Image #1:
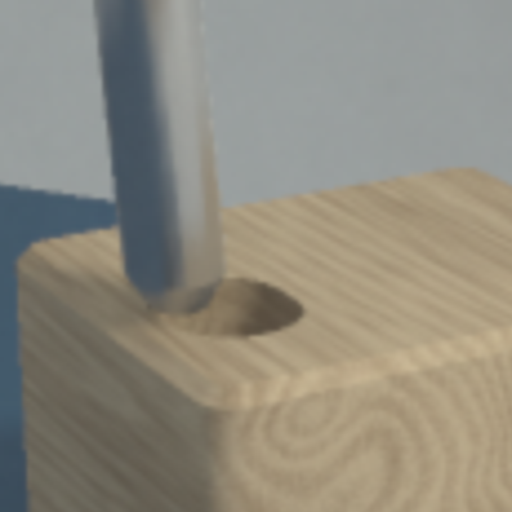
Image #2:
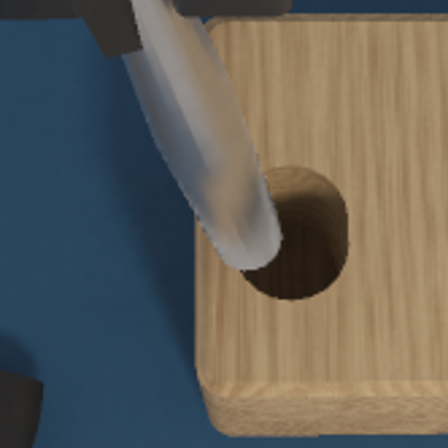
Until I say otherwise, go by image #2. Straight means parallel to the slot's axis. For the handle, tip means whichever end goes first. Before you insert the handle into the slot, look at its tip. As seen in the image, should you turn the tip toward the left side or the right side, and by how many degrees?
The left side, 5 degrees
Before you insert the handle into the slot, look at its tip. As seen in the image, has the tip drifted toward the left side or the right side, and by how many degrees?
The right side, 5 degrees
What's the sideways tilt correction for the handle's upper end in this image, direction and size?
Right, 5°
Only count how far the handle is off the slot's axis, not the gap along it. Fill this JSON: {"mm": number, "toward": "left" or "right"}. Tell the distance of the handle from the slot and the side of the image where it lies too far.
{"mm": 5.8, "toward": "left"}
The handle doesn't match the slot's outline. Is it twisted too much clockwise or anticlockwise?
anticlockwise
